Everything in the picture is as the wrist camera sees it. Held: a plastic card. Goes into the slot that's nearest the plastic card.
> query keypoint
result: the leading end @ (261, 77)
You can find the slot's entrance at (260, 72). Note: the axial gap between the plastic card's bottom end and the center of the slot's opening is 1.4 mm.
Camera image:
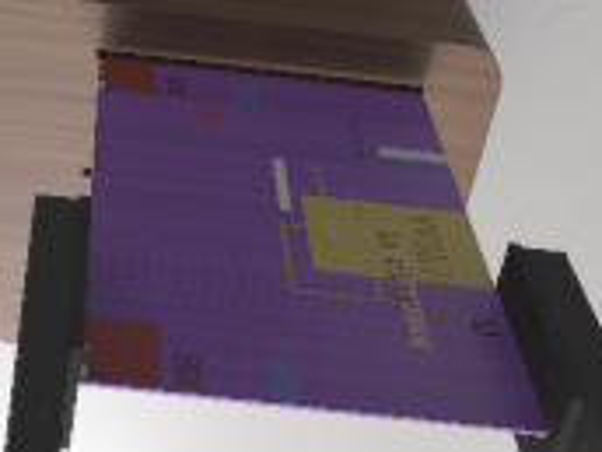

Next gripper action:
It's lined up and straight, so slide it straight in.
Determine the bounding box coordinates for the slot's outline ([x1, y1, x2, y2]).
[99, 49, 420, 95]
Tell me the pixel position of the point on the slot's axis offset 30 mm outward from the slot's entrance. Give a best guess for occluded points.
(275, 160)
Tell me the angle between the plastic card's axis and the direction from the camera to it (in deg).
26.1 deg
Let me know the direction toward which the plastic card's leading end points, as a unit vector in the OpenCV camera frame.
[0.02, -0.52, 0.85]
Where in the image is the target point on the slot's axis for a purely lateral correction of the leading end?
(261, 76)
